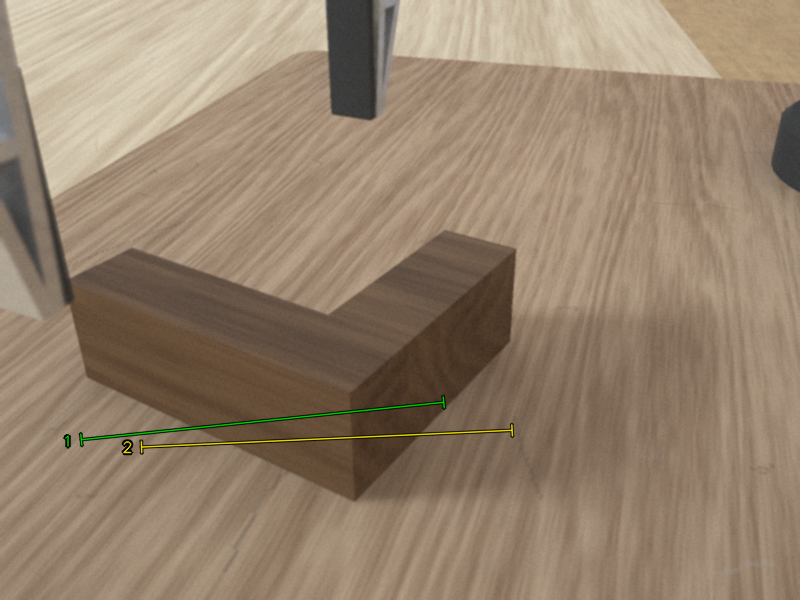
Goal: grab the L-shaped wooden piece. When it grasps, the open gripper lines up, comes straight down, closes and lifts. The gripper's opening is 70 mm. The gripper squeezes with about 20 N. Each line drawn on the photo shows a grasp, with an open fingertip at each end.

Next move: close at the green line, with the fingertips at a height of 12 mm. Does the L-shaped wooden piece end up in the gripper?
No
